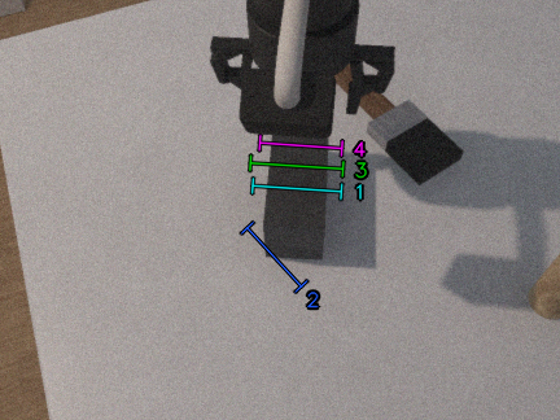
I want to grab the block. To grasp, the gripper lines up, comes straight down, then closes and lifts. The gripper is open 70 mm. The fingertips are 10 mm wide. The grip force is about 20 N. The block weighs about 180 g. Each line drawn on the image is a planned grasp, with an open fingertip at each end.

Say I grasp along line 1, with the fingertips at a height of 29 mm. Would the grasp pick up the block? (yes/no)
yes
